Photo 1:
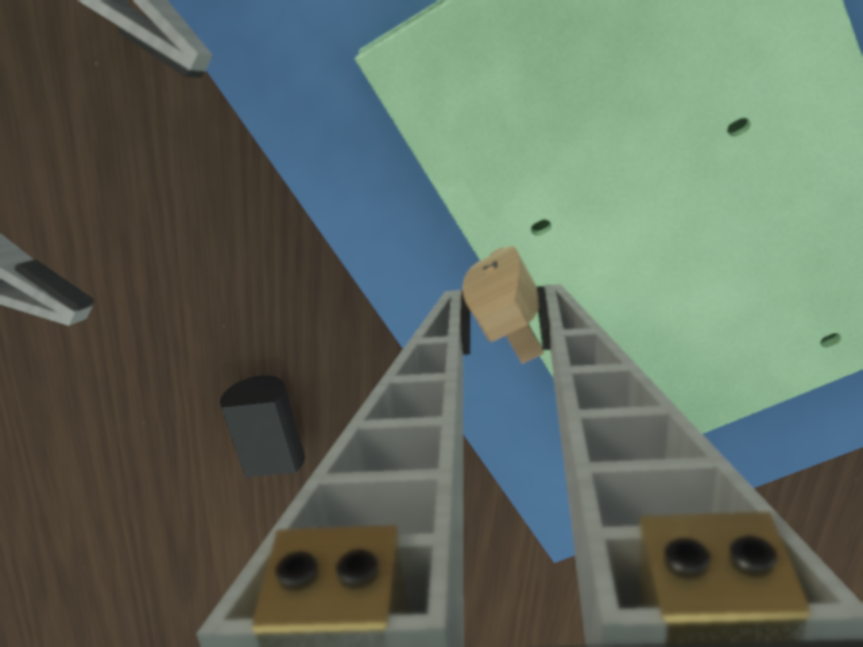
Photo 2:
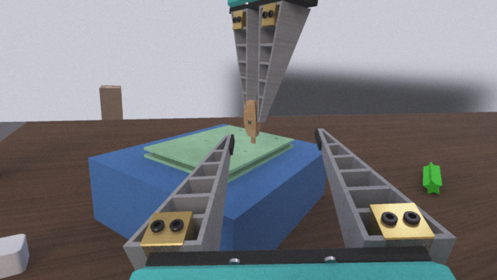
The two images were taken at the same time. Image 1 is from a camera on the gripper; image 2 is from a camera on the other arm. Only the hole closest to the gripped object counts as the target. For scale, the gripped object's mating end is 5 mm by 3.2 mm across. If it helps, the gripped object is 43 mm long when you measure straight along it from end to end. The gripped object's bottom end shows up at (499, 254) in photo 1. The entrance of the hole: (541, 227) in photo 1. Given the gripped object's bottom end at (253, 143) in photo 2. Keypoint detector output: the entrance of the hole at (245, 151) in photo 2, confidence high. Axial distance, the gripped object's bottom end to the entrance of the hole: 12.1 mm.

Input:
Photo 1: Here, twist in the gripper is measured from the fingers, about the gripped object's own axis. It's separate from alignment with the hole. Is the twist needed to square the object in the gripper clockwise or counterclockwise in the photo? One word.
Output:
clockwise
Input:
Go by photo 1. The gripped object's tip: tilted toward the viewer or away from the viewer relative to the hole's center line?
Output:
away
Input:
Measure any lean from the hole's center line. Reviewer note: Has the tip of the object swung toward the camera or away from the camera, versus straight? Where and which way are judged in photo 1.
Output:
The tip has swung 6.9° away from the camera.
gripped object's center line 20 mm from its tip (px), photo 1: (500, 281)
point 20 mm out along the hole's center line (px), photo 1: (546, 260)
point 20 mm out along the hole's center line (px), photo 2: (246, 132)
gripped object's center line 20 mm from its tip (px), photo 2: (252, 124)
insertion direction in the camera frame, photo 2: [-0.06, 0.96, 0.28]
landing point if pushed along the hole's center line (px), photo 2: (252, 154)
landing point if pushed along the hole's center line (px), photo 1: (498, 234)
